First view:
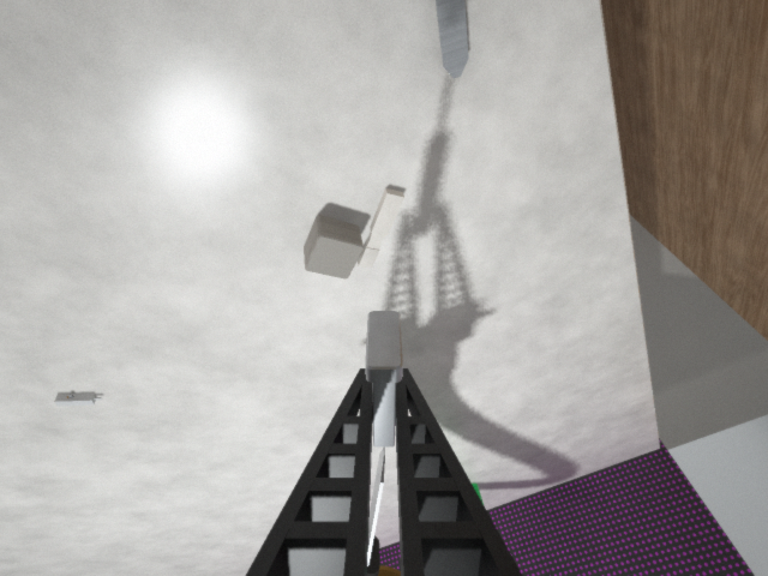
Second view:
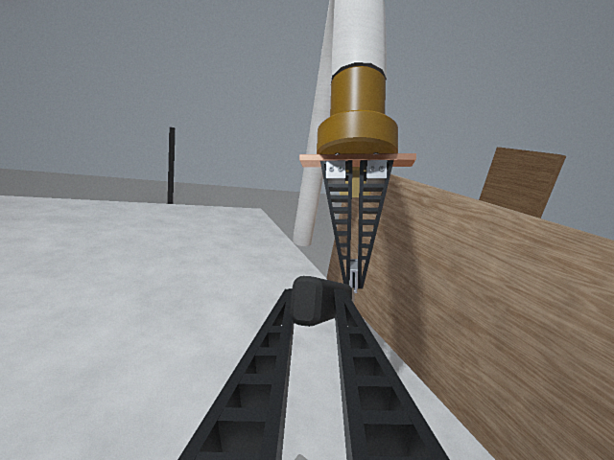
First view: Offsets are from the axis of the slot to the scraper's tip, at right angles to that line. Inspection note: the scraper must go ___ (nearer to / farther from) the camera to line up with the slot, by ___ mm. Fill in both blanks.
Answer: Nearer to, 4.9 mm
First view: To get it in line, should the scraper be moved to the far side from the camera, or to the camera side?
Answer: To the camera side, 4.9 mm.
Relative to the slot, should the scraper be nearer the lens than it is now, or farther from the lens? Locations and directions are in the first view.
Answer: Nearer
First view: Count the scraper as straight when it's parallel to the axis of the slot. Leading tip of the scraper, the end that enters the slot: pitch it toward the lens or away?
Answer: Toward the lens
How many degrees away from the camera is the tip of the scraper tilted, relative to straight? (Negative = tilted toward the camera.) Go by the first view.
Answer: 18.5°
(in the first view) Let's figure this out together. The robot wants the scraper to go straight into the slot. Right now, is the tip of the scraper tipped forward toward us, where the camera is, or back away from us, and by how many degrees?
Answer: Back away from us, 18.5 degrees.
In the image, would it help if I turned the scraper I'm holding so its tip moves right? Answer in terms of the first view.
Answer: No
